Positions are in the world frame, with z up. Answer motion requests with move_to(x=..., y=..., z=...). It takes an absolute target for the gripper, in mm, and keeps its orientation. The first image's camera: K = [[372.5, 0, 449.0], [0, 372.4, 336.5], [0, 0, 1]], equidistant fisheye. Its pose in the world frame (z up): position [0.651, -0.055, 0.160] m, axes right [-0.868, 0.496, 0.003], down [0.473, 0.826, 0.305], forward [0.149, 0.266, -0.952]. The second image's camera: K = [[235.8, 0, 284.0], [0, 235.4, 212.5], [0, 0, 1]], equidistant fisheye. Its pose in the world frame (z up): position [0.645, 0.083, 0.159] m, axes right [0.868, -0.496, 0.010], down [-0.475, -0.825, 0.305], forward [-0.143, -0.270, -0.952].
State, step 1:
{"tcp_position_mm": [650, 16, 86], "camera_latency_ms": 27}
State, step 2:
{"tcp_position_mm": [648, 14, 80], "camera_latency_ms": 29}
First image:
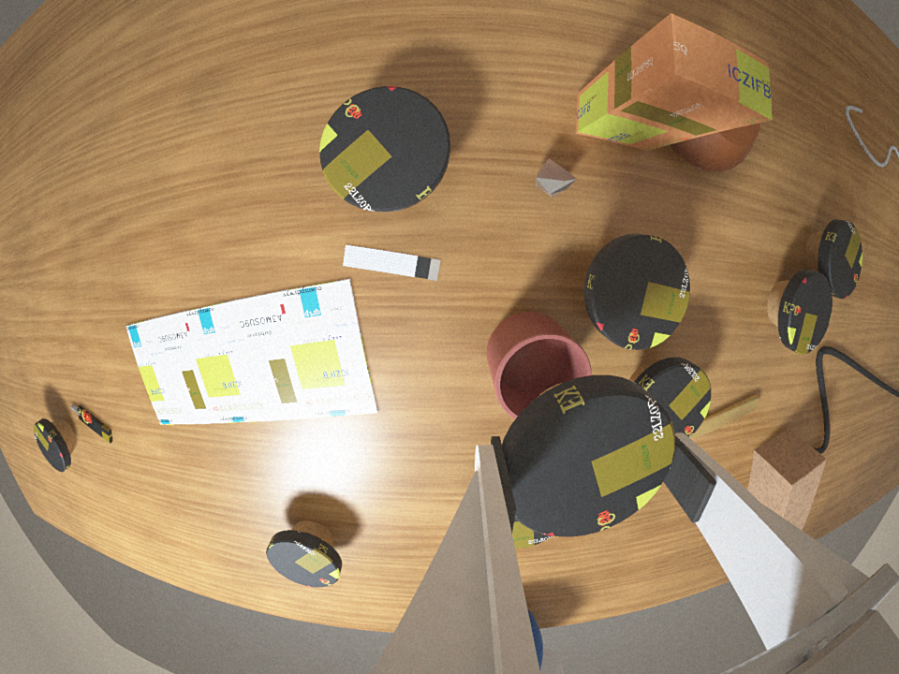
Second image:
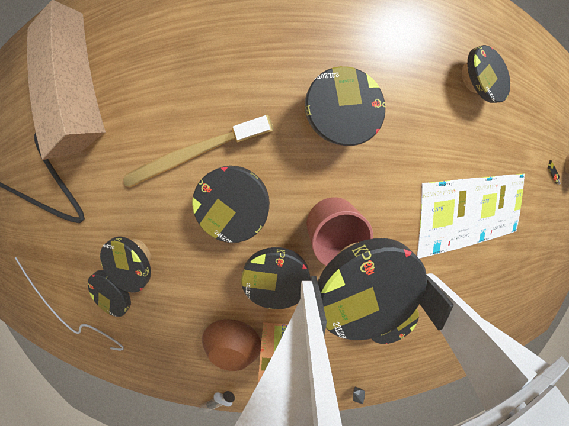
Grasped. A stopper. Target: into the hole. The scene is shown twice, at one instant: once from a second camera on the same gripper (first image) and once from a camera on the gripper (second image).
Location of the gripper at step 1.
[650, 16, 86]

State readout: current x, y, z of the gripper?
[648, 14, 80]

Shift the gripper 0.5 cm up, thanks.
move_to(x=648, y=14, z=85)
